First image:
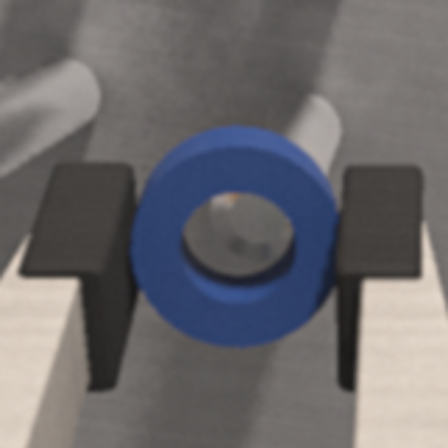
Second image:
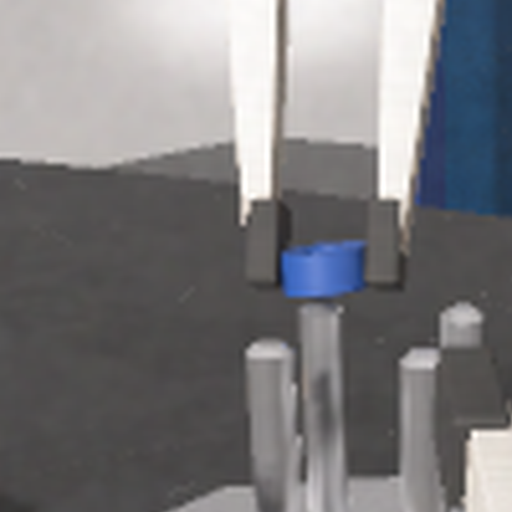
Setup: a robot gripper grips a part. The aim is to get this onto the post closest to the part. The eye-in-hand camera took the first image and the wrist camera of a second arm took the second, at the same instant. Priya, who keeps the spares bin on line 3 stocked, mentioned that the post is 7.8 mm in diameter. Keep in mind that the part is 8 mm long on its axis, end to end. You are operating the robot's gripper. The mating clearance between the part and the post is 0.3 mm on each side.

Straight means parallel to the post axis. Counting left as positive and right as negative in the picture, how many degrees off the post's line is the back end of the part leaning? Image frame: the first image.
-5°

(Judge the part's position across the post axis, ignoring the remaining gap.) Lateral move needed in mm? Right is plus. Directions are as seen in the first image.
1.3 mm

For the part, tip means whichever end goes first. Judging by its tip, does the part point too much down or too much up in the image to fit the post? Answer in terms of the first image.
up
